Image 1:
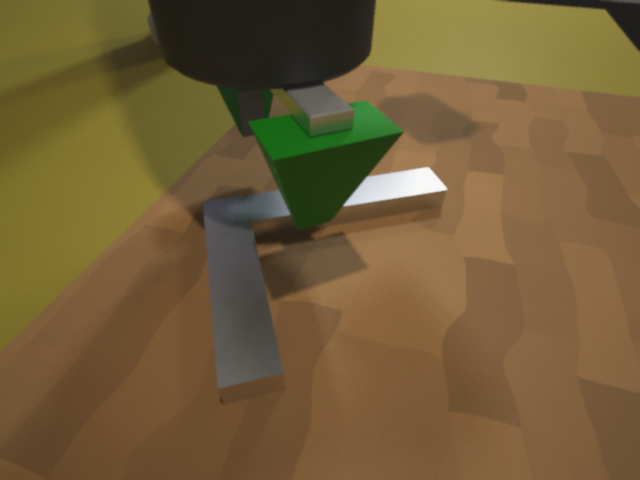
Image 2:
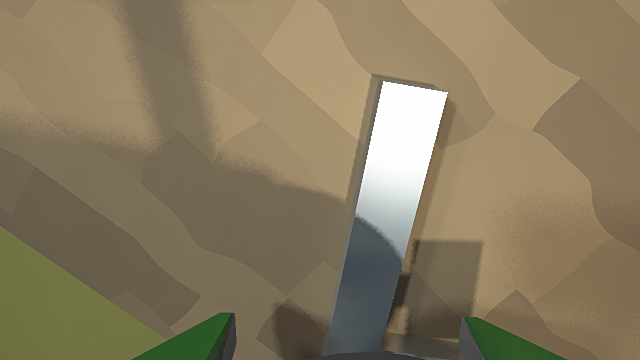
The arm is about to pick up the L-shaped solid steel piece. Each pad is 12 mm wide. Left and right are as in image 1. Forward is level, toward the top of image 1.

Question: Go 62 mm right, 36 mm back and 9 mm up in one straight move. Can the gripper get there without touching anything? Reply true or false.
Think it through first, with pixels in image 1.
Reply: Path of the gripper's tip: (278, 171) to (445, 206)
Height above the table: 23 mm to 32 mm
Nothing is in the way.
Answer: true
